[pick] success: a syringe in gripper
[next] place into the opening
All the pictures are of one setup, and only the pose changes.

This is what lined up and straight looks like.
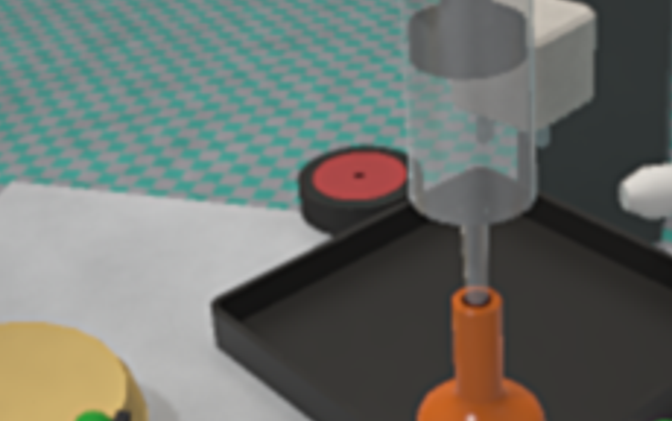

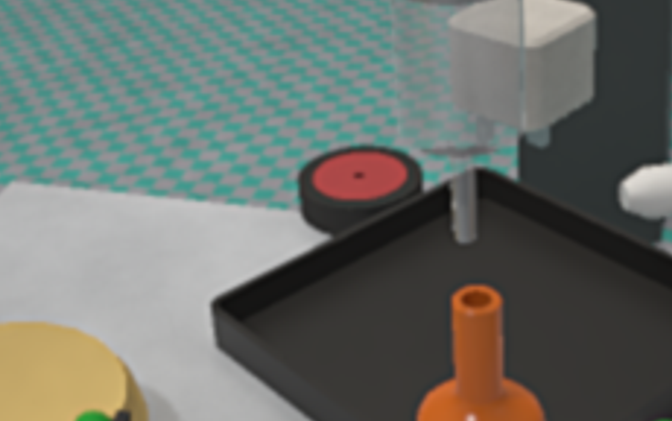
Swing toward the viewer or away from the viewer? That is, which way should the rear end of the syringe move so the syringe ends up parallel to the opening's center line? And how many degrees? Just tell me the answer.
0°

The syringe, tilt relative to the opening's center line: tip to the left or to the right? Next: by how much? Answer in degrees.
0°

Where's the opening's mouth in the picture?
(476,299)

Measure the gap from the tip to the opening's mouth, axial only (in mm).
13.0 mm

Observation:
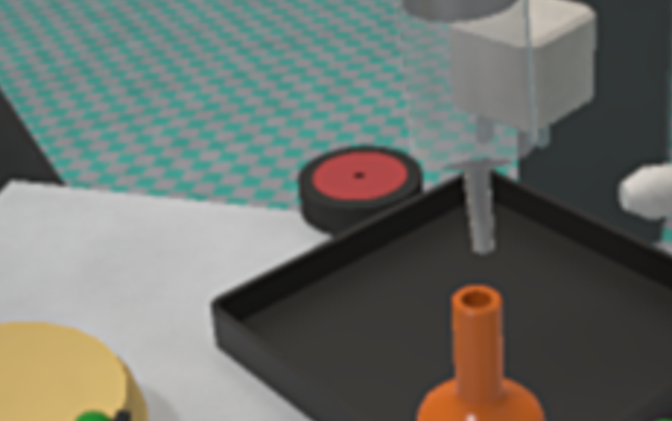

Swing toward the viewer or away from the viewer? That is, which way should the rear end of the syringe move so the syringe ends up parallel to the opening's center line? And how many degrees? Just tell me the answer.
Away, 1°

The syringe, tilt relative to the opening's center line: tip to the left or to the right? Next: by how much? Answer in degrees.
Right, 3°

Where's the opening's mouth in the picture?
(476,299)

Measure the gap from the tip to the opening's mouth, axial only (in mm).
10.0 mm

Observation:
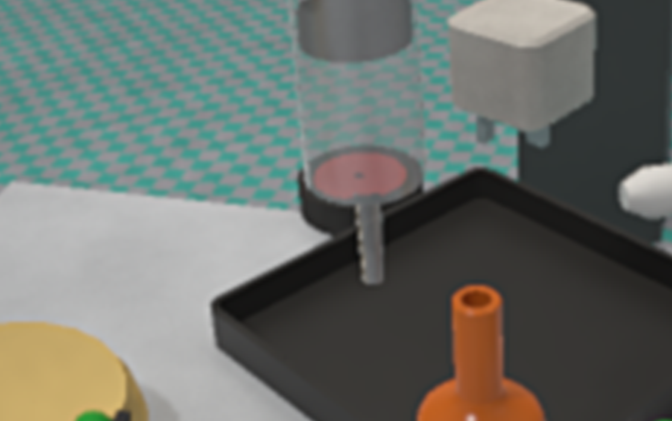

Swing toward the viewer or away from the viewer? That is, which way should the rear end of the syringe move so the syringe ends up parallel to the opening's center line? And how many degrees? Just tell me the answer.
0°

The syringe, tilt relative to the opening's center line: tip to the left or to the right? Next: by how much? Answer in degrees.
0°

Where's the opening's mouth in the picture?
(476,299)

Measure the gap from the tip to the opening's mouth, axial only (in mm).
1.7 mm

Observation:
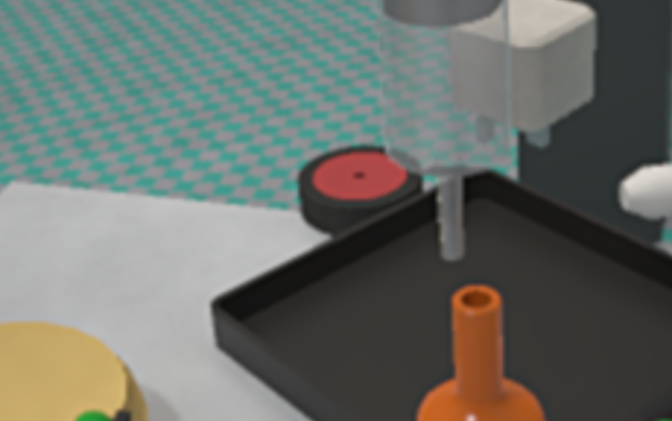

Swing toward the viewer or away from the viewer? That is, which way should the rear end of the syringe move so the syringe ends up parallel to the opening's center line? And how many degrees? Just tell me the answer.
0°

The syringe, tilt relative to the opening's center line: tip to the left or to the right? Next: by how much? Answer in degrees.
0°

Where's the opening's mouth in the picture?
(476,299)

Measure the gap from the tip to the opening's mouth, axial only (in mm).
9.2 mm

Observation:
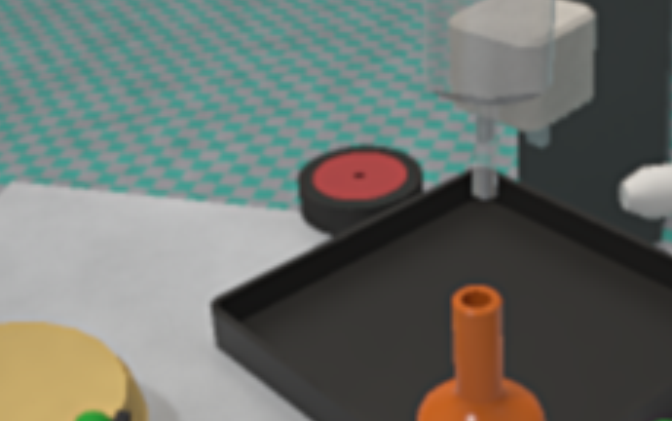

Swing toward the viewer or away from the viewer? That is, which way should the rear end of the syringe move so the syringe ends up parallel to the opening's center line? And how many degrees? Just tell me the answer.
Toward, 1°

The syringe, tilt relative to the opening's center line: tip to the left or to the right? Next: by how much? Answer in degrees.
Left, 2°

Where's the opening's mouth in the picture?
(476,299)

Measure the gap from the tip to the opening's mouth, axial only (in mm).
21.3 mm

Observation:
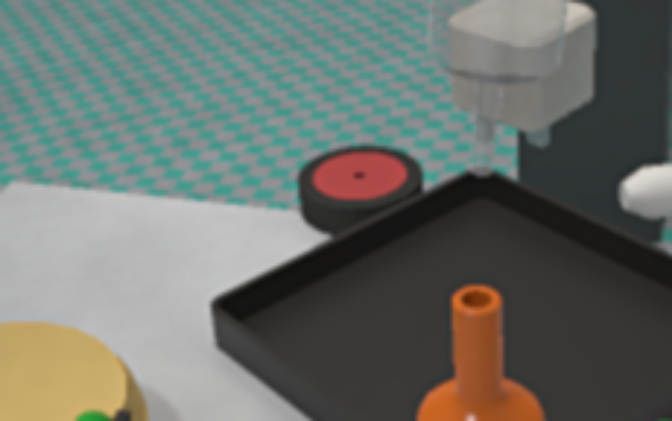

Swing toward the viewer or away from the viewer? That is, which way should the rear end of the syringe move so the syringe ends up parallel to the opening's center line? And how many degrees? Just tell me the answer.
Away, 2°

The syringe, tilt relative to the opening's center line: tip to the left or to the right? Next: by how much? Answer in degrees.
Left, 7°

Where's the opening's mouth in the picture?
(476,299)

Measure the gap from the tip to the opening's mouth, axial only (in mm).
28.3 mm

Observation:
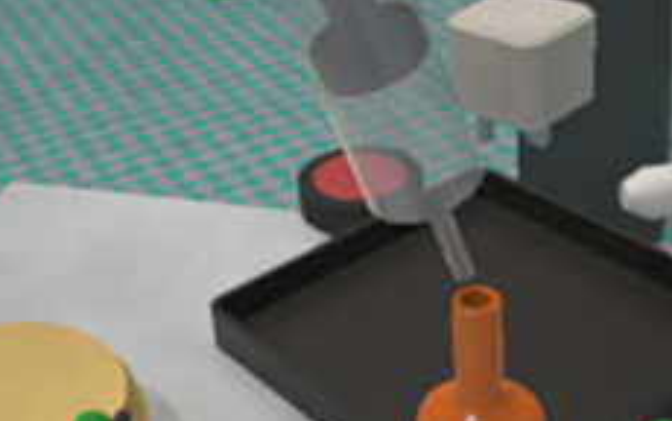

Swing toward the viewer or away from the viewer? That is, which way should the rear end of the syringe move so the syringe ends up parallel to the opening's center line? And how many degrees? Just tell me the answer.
Away, 6°

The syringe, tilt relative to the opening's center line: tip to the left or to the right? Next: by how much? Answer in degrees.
Right, 16°

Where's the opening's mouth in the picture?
(476,299)

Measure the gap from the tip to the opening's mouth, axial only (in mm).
0.7 mm
